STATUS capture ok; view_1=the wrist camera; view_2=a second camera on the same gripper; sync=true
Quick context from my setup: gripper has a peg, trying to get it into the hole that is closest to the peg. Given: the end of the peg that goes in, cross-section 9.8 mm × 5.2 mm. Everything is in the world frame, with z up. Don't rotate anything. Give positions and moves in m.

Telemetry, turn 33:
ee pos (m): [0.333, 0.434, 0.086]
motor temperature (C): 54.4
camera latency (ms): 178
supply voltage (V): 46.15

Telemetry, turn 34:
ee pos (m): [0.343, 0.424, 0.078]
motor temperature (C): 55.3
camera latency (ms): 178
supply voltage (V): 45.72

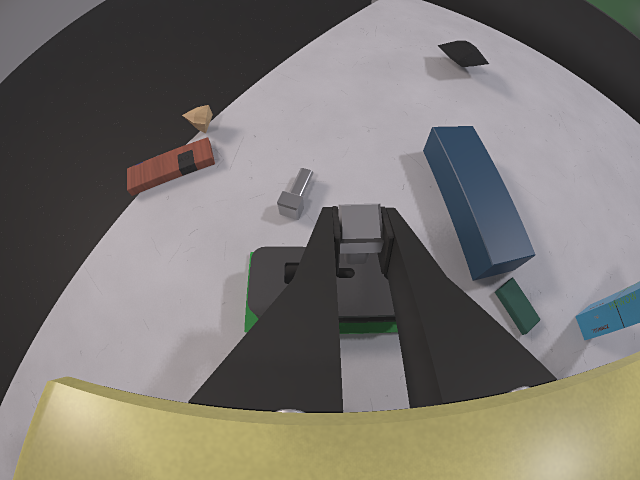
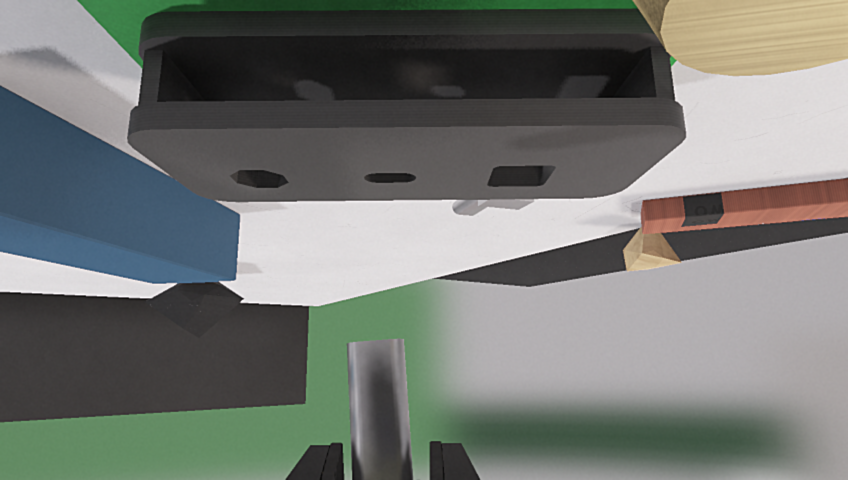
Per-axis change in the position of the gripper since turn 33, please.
[0.010, -0.010, -0.008]
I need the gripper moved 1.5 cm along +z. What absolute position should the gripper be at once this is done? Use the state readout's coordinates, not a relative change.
[0.343, 0.424, 0.093]
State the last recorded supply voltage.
45.72 V
